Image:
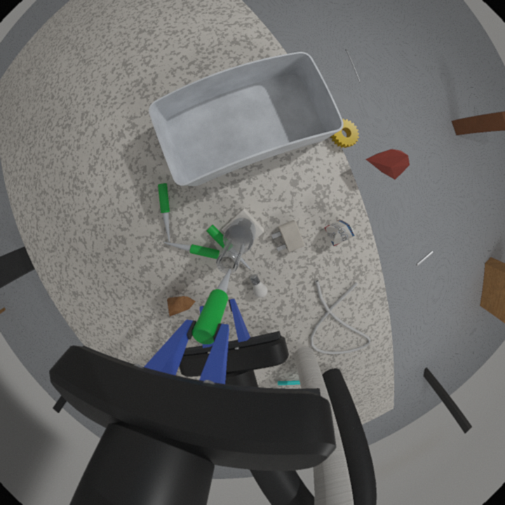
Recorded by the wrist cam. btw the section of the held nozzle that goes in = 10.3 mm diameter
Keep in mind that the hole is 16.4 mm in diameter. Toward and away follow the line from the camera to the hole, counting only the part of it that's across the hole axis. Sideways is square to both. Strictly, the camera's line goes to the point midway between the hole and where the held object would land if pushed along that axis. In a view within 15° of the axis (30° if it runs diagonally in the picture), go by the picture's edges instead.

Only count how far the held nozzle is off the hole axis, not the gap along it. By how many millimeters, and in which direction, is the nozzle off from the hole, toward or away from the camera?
3.9 mm away from the camera
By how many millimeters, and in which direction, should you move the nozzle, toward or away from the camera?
3.9 mm toward the camera
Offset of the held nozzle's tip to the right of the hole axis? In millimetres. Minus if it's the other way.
4.9
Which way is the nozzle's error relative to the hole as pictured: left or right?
Right
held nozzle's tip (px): (230, 269)
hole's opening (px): (226, 264)
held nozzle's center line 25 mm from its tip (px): (224, 282)
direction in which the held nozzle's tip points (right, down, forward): [0.09, -0.38, 0.92]
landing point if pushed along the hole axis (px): (230, 269)
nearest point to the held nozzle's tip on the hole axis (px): (226, 264)
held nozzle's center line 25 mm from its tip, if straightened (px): (224, 282)
